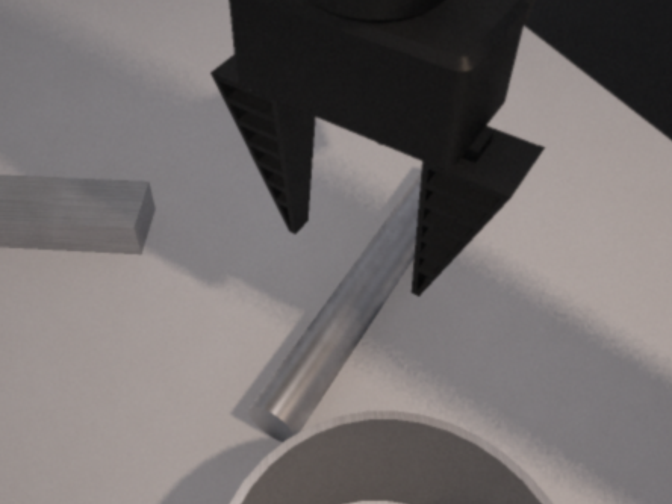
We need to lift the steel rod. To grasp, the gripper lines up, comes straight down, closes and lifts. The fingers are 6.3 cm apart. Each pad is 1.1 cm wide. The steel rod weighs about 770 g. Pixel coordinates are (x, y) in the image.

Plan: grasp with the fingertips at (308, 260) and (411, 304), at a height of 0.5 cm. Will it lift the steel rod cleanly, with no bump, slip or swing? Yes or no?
Yes
